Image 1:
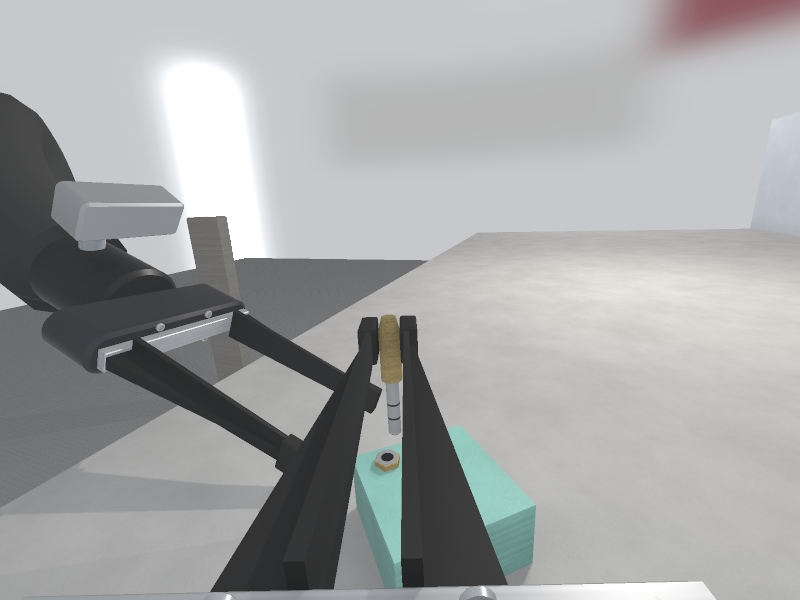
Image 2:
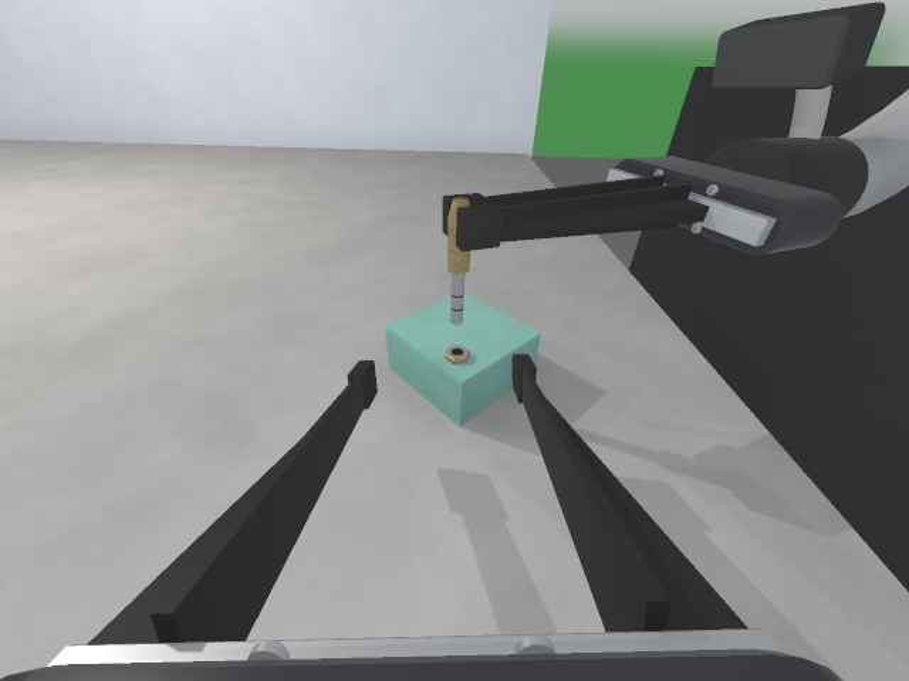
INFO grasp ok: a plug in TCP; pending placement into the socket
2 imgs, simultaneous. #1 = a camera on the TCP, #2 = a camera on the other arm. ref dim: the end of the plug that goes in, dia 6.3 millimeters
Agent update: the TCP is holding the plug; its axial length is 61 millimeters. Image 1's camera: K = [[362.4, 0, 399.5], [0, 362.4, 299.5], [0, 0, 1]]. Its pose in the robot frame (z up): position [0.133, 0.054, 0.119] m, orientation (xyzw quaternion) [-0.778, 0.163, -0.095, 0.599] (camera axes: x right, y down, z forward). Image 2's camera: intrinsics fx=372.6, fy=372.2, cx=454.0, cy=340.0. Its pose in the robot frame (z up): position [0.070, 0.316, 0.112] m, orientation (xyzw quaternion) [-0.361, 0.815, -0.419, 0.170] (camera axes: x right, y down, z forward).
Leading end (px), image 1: (395, 432)
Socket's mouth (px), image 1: (387, 457)
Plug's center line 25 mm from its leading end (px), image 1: (392, 387)
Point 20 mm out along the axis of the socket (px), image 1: (385, 423)
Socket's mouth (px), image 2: (457, 351)
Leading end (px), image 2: (456, 323)
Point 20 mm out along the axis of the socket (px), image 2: (458, 320)
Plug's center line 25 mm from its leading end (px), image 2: (458, 279)
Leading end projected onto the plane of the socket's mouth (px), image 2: (455, 346)
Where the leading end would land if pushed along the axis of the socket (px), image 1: (396, 457)
